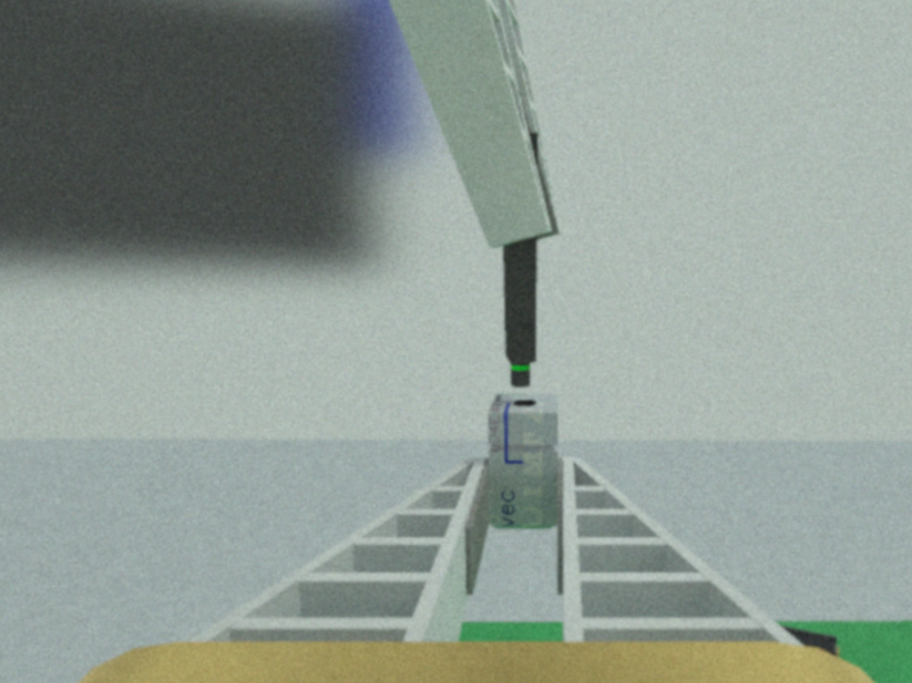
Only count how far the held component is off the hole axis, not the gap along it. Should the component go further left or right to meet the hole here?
right
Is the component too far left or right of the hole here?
left
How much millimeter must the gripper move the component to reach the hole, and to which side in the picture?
0.9 mm to the right
